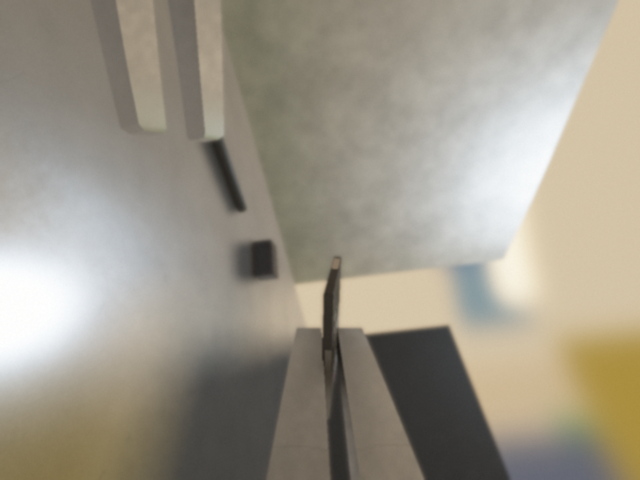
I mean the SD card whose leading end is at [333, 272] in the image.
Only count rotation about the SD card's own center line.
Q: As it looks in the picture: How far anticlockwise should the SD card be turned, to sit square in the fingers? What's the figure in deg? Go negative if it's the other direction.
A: 9
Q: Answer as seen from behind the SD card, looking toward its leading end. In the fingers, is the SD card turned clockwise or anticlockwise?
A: Anticlockwise
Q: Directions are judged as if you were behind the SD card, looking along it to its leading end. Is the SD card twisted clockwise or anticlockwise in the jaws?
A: Anticlockwise
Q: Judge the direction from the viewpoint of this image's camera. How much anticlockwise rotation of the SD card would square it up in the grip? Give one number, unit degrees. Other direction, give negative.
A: 9
